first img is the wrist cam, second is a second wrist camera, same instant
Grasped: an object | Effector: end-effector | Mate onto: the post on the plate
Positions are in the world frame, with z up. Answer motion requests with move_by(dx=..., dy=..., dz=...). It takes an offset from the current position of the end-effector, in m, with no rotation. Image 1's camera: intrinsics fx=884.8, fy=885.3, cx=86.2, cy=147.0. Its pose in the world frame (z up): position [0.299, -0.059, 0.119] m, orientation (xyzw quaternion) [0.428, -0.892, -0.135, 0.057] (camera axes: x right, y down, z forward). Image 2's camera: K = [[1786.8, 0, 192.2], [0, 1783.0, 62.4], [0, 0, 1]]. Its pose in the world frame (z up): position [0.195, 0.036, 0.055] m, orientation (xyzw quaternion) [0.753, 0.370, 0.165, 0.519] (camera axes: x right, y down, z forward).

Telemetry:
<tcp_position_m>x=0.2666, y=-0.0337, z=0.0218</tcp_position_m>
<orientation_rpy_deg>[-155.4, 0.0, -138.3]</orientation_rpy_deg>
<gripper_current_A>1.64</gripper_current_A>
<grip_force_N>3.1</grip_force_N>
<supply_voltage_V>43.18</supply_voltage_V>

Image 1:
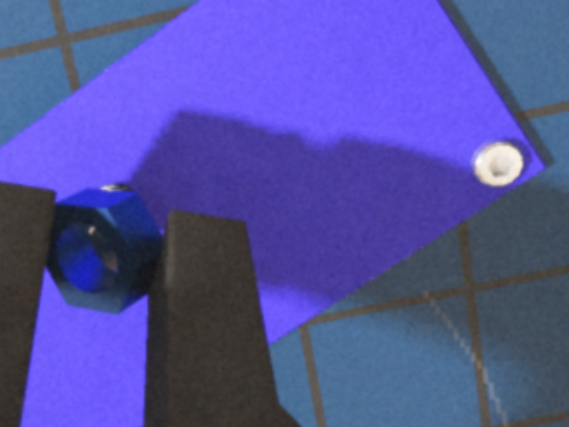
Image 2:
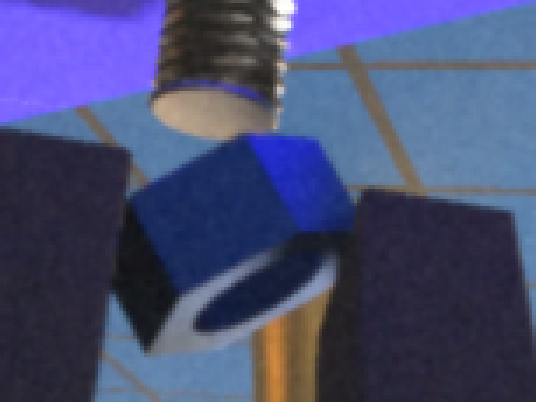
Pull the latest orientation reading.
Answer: [-155.4, 0.0, -138.3]
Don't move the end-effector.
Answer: move_by(dx=0.0000, dy=0.0000, dz=0.0000)
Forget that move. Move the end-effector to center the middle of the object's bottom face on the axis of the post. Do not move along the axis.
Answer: move_by(dx=-0.0017, dy=0.0015, dz=0.0000)
